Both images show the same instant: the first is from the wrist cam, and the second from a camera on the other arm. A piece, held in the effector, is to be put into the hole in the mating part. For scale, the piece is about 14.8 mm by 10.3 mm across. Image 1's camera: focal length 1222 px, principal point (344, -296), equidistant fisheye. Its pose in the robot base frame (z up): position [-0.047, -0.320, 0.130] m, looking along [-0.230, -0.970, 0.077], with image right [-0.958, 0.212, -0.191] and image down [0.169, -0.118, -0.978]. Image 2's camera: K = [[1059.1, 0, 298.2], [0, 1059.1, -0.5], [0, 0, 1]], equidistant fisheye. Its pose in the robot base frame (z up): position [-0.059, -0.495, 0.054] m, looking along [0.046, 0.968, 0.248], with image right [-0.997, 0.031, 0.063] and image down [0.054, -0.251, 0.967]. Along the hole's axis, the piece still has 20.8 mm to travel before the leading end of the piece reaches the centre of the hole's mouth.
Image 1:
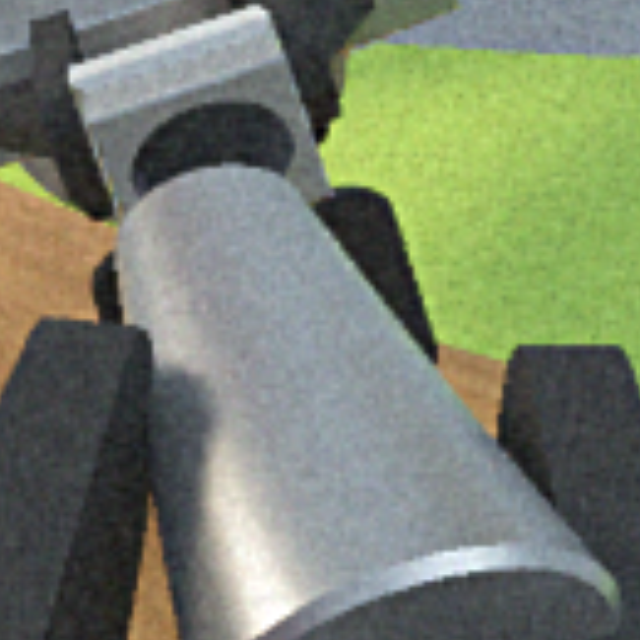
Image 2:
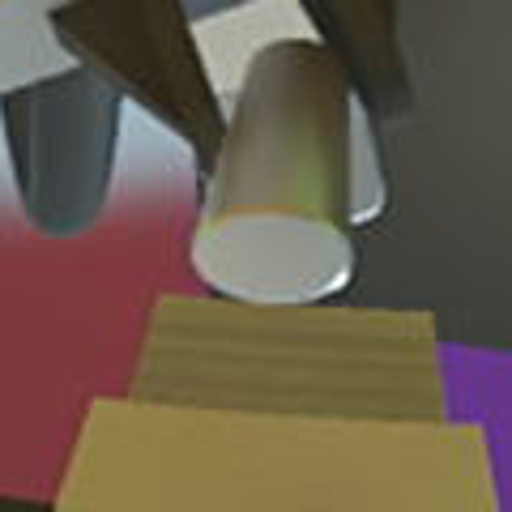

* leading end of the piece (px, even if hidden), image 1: (209, 231)
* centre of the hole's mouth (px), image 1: (213, 161)
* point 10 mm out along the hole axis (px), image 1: (225, 188)
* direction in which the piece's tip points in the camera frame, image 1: [-0.22, 0.14, 0.97]
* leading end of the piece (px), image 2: (271, 258)
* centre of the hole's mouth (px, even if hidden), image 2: (289, 386)
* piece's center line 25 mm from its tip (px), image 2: (286, 156)
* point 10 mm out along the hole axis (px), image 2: (294, 318)
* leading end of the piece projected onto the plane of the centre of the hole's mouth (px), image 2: (255, 386)
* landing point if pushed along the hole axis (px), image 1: (186, 168)
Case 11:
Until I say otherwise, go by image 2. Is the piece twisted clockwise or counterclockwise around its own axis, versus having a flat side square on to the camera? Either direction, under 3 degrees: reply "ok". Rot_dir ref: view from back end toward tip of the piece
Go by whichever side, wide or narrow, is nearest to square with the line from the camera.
clockwise
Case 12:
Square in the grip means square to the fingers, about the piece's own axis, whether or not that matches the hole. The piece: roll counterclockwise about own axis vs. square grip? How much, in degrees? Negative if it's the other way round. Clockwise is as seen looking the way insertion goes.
20
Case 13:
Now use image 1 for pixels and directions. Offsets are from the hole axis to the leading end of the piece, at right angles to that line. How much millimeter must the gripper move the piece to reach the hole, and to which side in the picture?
2 mm to the right
